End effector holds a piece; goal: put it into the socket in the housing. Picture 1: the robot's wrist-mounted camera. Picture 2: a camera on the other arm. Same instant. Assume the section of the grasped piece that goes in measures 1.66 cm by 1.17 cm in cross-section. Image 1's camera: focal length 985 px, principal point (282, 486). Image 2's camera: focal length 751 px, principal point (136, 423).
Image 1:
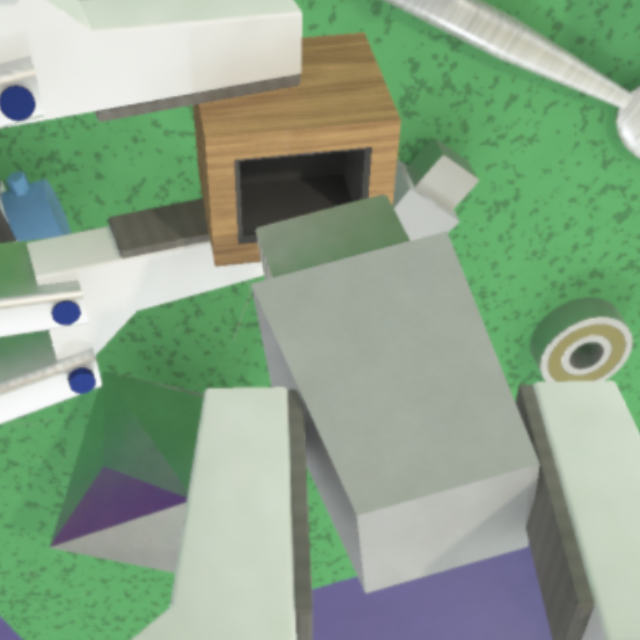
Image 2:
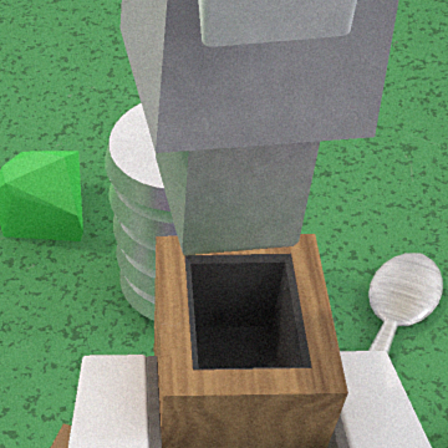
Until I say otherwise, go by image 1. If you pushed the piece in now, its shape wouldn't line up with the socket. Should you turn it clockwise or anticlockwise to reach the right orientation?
Turn it clockwise.

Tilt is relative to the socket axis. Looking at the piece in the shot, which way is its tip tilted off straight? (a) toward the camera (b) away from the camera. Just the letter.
a

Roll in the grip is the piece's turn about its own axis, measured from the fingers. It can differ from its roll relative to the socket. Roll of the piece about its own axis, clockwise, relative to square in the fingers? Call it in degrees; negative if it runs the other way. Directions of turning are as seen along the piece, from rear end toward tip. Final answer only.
-7

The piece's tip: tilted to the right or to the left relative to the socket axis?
left

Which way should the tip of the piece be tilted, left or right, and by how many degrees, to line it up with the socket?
Right, 5 degrees

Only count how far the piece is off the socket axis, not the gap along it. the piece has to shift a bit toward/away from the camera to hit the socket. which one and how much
away, 4.2 mm

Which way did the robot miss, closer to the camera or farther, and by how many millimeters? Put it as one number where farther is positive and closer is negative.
-4.2 mm
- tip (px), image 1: (324, 246)
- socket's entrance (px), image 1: (302, 197)
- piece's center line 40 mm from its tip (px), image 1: (429, 489)
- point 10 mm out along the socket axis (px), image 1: (315, 241)
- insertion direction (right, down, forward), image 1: [-0.15, -0.77, 0.61]
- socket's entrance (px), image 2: (244, 308)
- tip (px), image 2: (222, 203)
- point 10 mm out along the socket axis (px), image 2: (254, 248)
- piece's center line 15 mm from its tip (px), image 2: (237, 61)
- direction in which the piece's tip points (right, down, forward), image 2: [-0.01, 0.63, 0.78]
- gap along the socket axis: 16.5 mm
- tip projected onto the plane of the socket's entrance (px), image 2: (210, 309)
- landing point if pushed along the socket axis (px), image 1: (302, 170)
